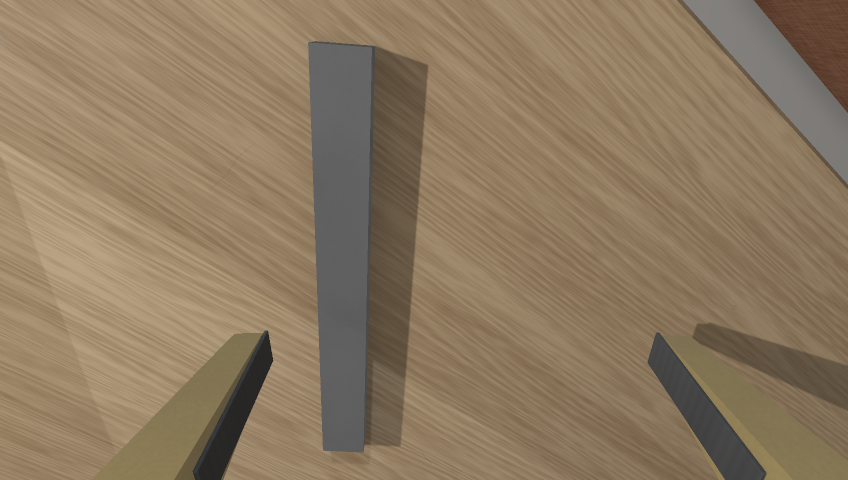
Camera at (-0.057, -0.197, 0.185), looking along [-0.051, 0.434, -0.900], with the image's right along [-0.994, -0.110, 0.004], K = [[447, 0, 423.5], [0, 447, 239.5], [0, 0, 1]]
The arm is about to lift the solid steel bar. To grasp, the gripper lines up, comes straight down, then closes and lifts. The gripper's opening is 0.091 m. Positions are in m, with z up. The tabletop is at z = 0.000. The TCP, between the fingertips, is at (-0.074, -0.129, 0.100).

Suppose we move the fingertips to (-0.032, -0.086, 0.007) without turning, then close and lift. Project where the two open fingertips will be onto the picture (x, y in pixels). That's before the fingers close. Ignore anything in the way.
(243, 281) and (440, 283)

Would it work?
Yes.

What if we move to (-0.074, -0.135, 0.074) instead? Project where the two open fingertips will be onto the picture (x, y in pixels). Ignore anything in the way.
(297, 269) and (616, 271)

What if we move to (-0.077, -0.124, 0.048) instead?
(325, 259) and (586, 261)

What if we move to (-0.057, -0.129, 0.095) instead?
(205, 327) and (575, 329)

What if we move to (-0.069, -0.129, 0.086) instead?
(267, 310) and (609, 312)
